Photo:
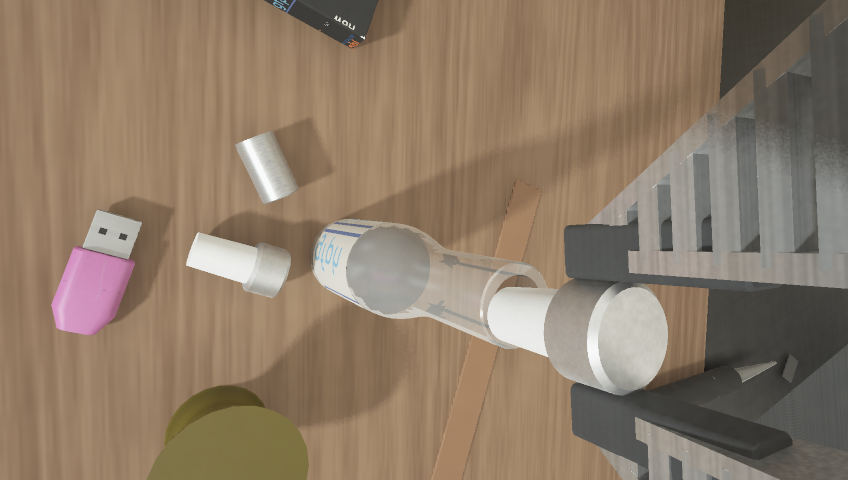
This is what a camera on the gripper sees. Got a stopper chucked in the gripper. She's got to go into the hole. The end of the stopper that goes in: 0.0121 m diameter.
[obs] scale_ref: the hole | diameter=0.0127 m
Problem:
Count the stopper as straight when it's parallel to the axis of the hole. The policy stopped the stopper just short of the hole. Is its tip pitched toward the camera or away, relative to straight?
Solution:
Its tip is pitched away from the camera.
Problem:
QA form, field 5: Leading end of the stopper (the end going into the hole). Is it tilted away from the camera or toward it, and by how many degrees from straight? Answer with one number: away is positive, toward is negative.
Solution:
2.5°
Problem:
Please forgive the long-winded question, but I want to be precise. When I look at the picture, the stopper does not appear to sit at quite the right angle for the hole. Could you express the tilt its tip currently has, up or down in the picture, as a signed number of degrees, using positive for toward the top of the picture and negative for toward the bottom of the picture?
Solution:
-4.3°
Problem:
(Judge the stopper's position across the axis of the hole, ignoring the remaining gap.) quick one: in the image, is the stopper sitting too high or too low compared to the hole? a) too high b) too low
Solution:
b
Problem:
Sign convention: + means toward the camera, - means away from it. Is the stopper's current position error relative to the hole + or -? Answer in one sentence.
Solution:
The error is +.
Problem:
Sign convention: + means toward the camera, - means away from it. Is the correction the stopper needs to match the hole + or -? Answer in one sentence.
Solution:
The correction is -.
